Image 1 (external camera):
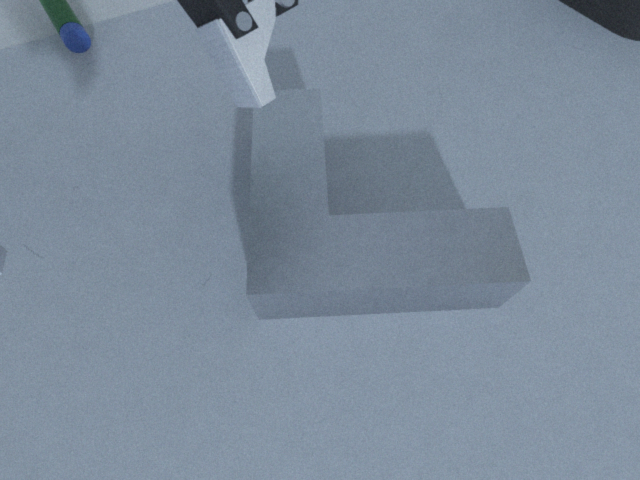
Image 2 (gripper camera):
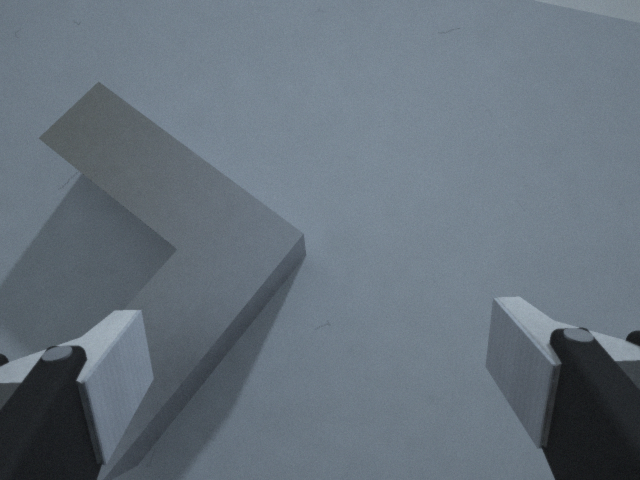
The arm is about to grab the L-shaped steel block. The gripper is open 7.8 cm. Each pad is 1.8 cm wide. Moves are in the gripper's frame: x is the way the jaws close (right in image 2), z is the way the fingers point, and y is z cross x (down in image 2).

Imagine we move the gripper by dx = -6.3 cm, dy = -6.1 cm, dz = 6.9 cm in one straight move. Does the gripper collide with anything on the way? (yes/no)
no

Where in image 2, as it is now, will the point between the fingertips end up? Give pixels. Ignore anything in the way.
(121, 75)

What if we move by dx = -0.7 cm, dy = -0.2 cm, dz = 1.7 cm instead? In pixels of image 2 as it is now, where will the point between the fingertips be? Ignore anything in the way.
(291, 299)

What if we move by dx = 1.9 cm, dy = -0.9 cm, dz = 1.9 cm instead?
(388, 268)

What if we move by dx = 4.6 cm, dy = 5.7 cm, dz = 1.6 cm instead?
(473, 467)

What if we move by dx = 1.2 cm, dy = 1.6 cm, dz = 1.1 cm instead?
(366, 366)

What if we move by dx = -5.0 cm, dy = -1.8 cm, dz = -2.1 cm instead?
(21, 323)

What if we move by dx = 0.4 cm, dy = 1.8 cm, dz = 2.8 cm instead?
(331, 339)

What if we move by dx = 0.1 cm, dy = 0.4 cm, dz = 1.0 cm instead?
(324, 330)
